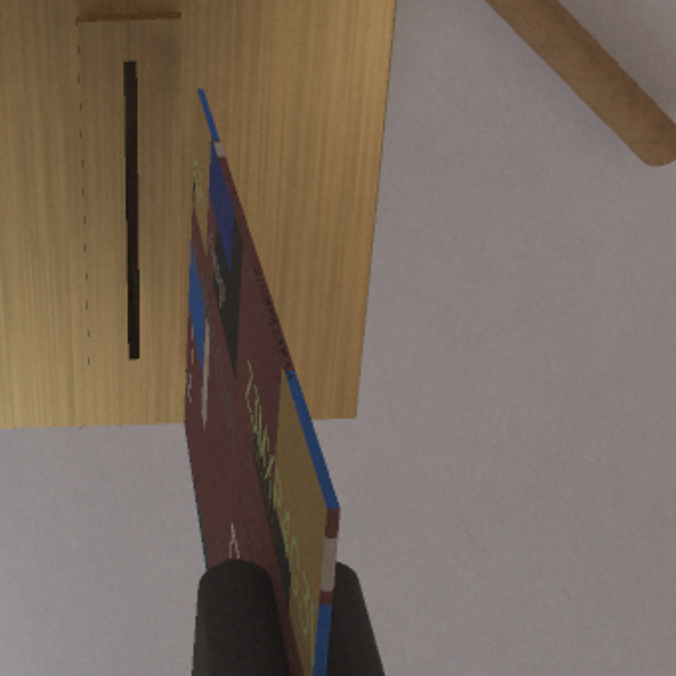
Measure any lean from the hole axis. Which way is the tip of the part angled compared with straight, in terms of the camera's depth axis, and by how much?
Away from the camera, 8.2°
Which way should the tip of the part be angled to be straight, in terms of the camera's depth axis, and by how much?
Toward the camera, 8.2°
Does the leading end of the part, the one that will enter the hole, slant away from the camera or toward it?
away
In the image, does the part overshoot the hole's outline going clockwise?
Yes.
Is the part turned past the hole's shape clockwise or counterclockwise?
clockwise
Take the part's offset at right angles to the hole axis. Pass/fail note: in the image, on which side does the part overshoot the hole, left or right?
Right
